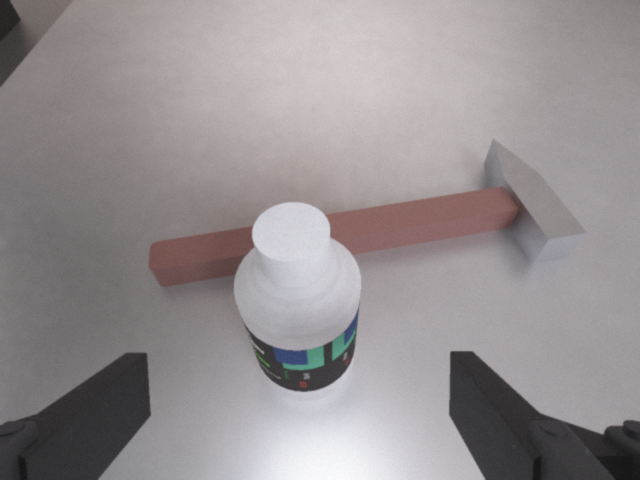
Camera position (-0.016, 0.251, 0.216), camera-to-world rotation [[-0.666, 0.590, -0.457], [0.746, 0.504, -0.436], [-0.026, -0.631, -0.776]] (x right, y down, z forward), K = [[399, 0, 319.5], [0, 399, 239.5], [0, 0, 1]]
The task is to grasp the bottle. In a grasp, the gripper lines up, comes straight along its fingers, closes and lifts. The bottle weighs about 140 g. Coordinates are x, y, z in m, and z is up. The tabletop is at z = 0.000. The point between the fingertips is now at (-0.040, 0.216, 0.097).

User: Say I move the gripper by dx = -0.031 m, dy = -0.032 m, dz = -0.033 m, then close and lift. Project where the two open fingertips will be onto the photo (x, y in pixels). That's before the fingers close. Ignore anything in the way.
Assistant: (195, 309) and (403, 307)

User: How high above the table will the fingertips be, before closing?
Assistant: 0.064 m

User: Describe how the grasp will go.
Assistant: It's held firmly, and lifts cleanly.
